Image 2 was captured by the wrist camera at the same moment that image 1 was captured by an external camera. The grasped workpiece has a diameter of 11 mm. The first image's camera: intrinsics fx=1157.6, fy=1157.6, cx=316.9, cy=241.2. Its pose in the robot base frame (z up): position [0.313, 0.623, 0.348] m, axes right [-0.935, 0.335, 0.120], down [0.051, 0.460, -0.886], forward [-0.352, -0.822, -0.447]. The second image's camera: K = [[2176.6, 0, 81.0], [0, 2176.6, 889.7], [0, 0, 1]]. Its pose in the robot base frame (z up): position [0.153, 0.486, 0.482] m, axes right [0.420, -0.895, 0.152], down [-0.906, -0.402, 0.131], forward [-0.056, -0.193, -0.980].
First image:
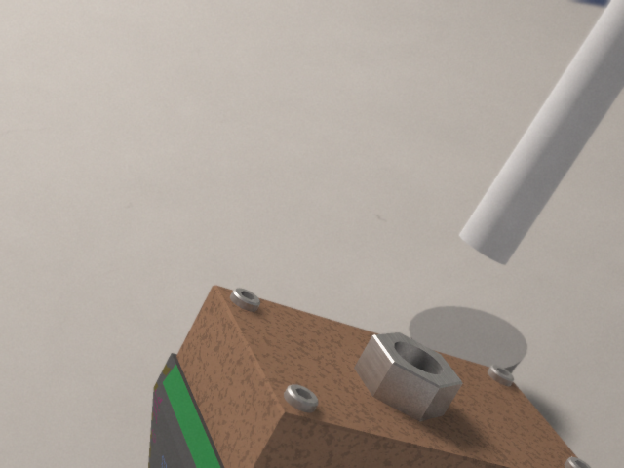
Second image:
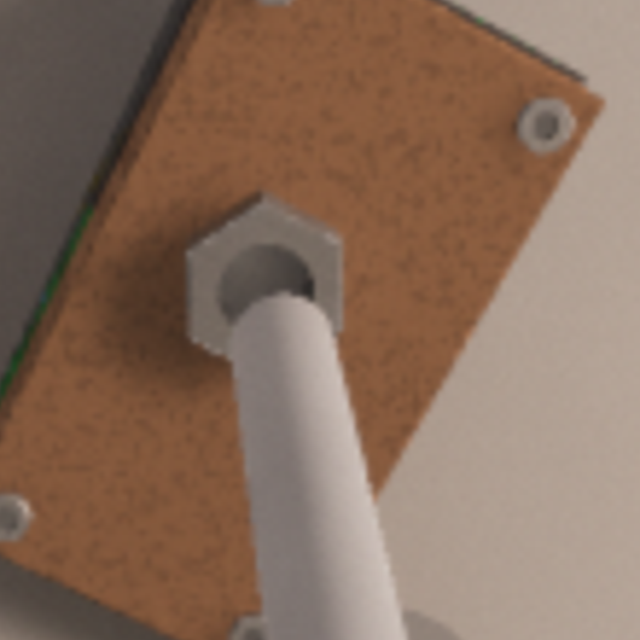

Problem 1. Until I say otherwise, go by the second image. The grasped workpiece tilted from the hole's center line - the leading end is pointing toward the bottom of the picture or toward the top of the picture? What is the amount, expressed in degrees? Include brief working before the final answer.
Leading end at [281, 344]
50 mm back along its center line: [315, 531]
If it were straight, that would be at [321, 477]
The difference has a component of 54.4 px toward the bottom of the picture
At about 11.07 px/mm, that's 54.4 / 11.07 = 4.9 mm
Its tail end leans asin(4.9 / 50) = 6° that way, so its leading end points toward the top of the picture
Answer: up, 6°
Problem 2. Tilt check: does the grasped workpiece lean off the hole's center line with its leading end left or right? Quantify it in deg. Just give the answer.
0°
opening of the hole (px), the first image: [418, 358]
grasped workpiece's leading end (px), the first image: [482, 249]
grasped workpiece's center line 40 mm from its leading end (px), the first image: [596, 75]
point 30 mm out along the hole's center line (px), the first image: [491, 234]
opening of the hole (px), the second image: [266, 292]
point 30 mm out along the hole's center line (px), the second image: [283, 352]
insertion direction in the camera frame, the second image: [0.01, -0.46, 0.89]
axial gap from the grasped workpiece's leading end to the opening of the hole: 26.5 mm
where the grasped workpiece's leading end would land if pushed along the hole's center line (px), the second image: [266, 293]
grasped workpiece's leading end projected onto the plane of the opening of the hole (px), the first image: [418, 358]
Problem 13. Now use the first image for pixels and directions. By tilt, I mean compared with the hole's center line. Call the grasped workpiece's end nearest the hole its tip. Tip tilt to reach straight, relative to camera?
5° away from the camera.
